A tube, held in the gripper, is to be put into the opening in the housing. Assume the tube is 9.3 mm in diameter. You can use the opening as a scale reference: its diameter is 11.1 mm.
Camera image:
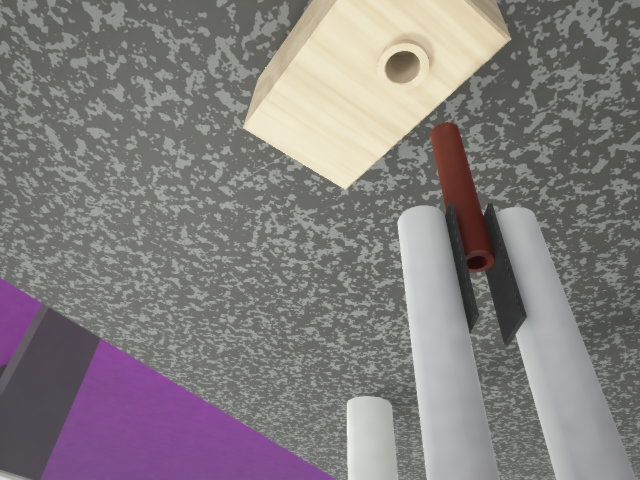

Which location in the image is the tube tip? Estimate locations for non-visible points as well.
(444, 134)
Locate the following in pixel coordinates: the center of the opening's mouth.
(402, 68)
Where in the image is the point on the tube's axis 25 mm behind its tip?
(457, 186)
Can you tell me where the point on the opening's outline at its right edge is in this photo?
(420, 64)
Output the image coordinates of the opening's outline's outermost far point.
(405, 83)
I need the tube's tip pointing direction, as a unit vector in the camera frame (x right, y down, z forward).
[0.03, -0.76, 0.65]
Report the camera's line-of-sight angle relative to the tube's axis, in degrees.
39
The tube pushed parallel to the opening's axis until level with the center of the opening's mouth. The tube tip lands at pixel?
(441, 116)
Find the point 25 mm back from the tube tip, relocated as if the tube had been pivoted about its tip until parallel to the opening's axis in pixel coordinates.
(453, 185)
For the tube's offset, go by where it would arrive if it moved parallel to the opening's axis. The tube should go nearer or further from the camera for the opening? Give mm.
Nearer, 20.6 mm.
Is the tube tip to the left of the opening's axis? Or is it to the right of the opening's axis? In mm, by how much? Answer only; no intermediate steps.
10.3 mm right
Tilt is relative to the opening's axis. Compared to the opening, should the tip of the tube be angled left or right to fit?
Right.
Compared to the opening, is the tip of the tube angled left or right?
Left.
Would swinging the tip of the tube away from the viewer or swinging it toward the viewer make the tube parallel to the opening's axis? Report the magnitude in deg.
1° away
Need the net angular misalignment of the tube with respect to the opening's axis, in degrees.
3
